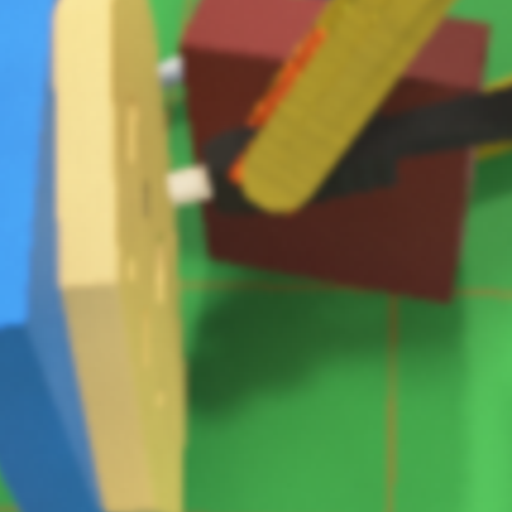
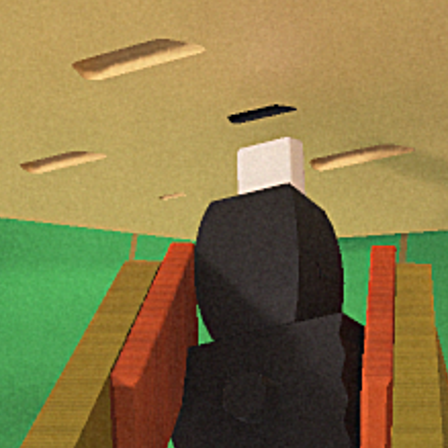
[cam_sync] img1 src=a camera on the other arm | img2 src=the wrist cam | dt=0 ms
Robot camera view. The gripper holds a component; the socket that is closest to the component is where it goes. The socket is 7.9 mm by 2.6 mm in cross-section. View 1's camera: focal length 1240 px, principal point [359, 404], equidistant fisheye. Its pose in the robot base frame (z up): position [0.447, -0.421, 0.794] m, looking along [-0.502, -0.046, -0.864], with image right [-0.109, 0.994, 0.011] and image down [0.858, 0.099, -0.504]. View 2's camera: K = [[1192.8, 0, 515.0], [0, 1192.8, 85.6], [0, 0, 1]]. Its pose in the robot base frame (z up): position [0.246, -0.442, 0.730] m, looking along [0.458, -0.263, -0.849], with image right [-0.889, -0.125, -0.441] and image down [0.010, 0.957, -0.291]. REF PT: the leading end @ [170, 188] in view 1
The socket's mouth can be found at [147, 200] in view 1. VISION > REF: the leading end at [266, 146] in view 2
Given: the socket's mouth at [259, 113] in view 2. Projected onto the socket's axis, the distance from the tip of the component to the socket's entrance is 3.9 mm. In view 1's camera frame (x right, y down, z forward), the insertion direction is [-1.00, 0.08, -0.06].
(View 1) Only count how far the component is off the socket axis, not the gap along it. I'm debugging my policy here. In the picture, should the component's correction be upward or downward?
Downward
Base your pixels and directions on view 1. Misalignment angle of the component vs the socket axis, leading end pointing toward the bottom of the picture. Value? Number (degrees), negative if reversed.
+9
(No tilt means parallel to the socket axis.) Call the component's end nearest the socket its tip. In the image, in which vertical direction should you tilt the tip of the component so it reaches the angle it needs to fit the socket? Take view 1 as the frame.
Up
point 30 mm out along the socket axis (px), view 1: [330, 186]
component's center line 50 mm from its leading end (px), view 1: [467, 121]
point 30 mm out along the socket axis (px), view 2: [253, 424]
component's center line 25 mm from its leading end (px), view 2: [275, 400]
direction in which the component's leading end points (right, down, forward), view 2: [-0.13, -0.87, 0.47]
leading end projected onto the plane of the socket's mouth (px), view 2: [267, 109]
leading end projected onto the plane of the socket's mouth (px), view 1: [146, 190]
